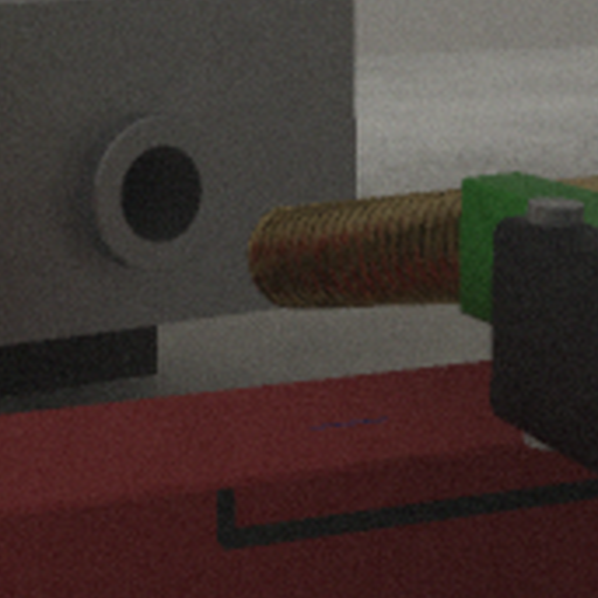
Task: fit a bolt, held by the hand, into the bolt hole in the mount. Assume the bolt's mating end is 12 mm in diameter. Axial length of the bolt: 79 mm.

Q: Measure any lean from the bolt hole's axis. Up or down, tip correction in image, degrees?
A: Up 11°
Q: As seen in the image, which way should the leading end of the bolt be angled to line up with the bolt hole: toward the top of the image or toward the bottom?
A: top
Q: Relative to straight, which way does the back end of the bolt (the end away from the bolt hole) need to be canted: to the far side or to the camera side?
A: Far side
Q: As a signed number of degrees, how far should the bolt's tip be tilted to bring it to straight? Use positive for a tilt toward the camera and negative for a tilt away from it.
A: +3°
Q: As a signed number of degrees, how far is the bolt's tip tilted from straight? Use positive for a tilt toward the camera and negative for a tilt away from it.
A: -3°
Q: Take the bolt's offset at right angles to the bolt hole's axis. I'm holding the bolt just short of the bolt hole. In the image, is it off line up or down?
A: down
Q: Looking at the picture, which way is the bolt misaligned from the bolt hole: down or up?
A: Down
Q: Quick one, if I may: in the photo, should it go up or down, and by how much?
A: Up, 3.8 mm
